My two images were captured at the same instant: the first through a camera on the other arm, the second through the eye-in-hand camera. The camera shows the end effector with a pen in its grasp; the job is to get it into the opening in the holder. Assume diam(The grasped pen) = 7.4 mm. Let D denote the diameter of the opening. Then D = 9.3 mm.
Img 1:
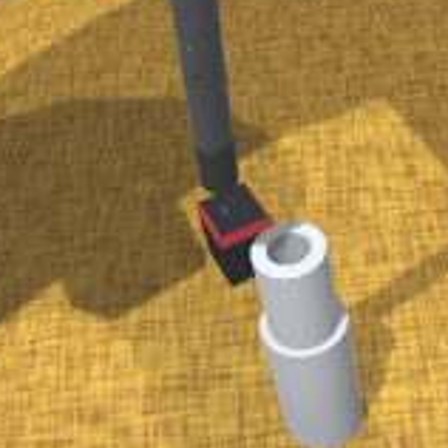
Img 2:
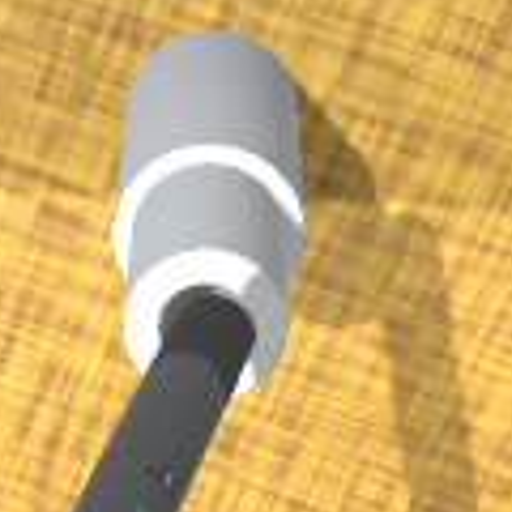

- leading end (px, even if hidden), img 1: (220, 182)
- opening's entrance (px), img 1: (288, 247)
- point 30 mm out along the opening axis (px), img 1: (267, 138)
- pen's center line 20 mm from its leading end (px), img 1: (209, 112)
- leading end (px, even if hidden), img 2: (216, 328)
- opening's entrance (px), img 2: (205, 328)
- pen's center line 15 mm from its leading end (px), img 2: (179, 403)
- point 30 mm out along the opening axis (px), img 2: (201, 469)
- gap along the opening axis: 23.2 mm
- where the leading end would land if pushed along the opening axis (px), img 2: (218, 229)
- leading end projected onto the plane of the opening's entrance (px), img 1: (240, 264)
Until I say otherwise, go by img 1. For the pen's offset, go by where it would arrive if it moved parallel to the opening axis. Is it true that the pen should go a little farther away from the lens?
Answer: Yes
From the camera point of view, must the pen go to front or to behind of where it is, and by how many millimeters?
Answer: To behind, 1.4 mm
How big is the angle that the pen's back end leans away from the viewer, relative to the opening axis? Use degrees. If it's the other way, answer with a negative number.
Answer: -11
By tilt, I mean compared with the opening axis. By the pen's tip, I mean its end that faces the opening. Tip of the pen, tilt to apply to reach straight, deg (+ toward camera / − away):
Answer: 11°
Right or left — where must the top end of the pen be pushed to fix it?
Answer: It must be pushed to the left.
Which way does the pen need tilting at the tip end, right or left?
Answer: Right
